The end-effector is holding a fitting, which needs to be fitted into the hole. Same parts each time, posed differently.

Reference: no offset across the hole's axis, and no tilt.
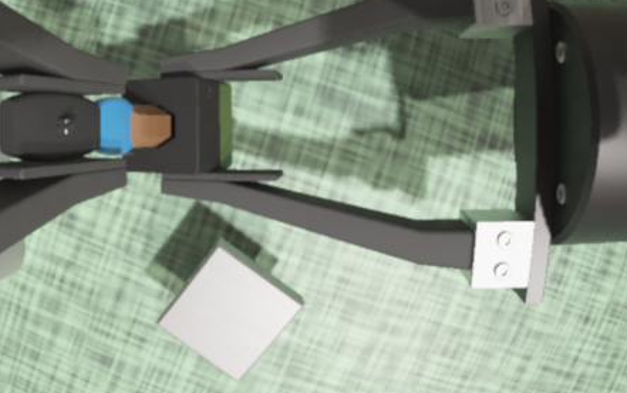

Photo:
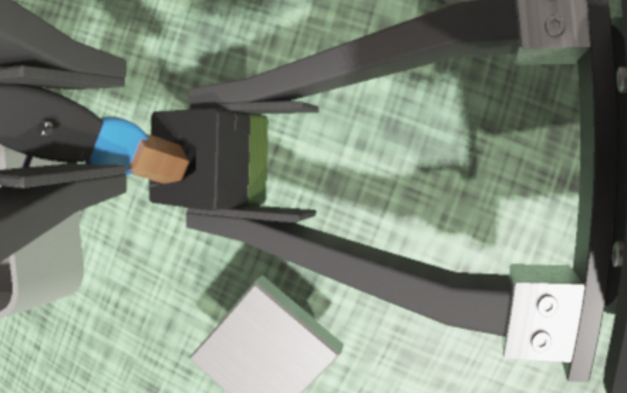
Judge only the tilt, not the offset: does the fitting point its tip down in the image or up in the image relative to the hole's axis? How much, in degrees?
down, 12°
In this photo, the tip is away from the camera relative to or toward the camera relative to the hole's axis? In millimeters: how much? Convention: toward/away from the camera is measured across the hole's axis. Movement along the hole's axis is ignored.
away, 0.1 mm
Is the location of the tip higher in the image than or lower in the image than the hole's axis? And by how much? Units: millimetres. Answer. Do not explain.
lower, 1.7 mm
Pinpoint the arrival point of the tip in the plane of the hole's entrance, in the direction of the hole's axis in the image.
(180, 164)

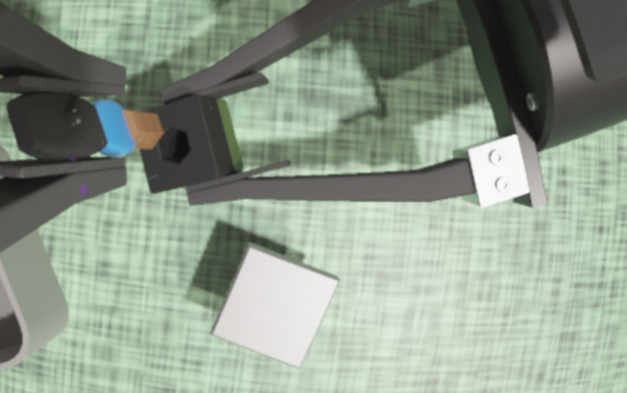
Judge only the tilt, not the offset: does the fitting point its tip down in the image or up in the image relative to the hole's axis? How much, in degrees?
down, 1°
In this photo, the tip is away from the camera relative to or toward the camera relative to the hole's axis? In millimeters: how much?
toward, 1.3 mm
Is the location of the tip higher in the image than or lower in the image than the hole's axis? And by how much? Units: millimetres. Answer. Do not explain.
higher, 4.7 mm
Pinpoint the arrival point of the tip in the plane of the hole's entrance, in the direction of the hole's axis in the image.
(176, 130)

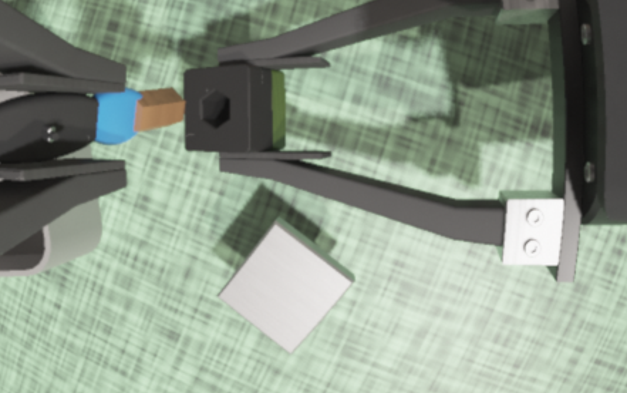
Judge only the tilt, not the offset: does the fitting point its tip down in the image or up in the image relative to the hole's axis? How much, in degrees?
up, 7°
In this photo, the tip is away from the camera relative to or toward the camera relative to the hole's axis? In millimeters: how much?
toward, 1.8 mm
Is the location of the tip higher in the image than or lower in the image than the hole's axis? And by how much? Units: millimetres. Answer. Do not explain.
higher, 0.2 mm
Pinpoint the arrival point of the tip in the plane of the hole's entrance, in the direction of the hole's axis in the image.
(219, 108)

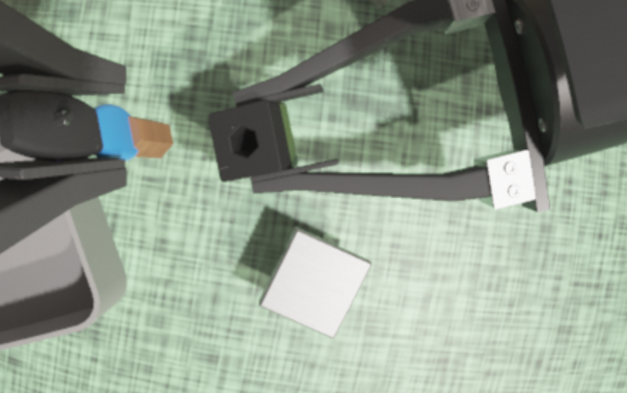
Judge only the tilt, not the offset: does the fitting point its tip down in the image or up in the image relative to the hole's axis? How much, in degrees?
down, 5°
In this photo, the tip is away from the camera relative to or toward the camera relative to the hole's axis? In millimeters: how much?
away, 3.5 mm
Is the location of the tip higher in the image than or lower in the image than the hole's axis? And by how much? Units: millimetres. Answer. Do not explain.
higher, 2.6 mm
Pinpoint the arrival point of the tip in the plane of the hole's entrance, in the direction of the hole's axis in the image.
(233, 135)

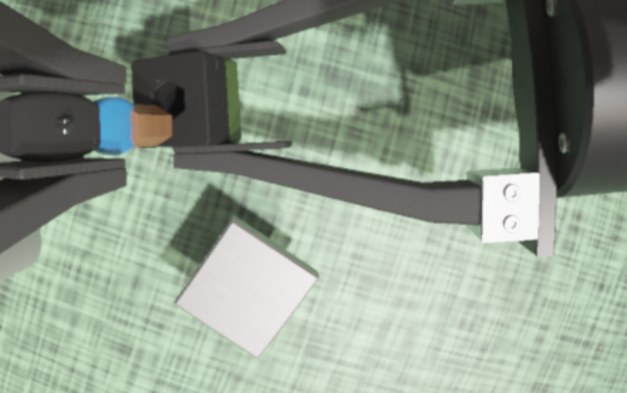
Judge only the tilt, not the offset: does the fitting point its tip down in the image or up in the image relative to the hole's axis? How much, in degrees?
0°
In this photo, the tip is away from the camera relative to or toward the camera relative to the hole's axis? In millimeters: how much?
toward, 0.8 mm
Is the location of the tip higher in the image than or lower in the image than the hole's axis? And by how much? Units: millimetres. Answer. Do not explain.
lower, 6.9 mm
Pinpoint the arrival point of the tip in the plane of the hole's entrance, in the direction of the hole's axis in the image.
(169, 125)

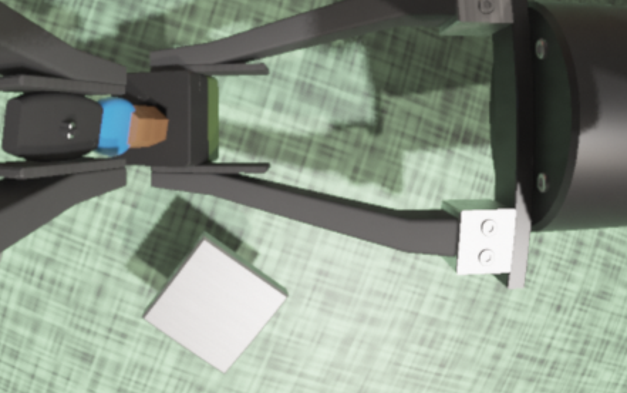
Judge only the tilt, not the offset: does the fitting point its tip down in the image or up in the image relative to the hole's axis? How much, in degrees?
0°
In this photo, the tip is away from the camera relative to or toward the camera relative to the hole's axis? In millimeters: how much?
toward, 1.3 mm
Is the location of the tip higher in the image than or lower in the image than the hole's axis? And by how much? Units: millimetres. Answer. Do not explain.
lower, 2.1 mm
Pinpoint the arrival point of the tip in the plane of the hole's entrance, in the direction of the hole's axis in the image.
(152, 126)

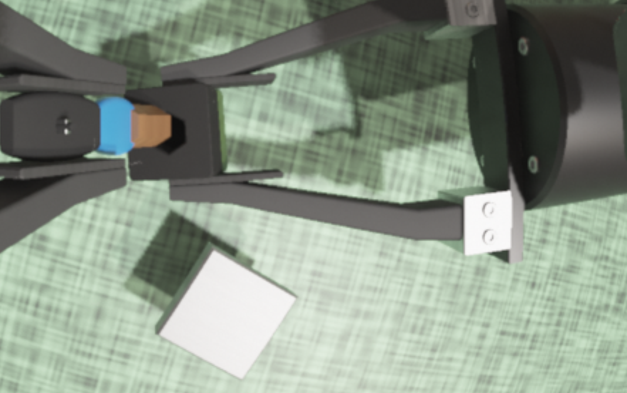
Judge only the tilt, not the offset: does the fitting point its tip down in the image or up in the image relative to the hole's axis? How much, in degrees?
up, 1°
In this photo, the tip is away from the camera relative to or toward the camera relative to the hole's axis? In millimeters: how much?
away, 2.2 mm
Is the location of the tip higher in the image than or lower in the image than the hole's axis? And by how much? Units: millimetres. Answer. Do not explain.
higher, 1.8 mm
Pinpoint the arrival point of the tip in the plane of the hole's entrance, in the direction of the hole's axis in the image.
(159, 126)
